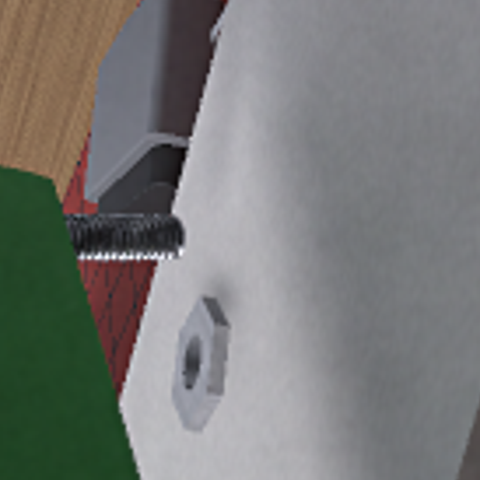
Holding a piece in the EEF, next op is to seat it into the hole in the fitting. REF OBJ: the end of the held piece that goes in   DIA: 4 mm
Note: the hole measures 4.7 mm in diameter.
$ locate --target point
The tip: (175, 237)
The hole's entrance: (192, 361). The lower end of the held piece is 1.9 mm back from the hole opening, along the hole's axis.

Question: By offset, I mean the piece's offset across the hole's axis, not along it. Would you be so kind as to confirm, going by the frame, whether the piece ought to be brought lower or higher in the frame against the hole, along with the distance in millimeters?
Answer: Lower, 9.9 mm
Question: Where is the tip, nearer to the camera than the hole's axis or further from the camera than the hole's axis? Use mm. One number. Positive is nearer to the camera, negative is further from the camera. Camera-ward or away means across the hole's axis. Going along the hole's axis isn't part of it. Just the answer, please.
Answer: -4.5
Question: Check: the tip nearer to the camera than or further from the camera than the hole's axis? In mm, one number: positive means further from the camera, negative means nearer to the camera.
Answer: 4.5
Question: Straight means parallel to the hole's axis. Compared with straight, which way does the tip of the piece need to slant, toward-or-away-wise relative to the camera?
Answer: Toward the camera
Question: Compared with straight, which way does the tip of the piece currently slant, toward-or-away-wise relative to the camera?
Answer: Away from the camera
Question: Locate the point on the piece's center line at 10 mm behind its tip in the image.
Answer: (76, 236)
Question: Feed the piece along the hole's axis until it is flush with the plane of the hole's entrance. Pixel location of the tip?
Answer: (195, 241)
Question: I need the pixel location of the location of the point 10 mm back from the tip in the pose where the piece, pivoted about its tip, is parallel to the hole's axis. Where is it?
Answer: (66, 214)
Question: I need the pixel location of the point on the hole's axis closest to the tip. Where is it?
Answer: (170, 357)
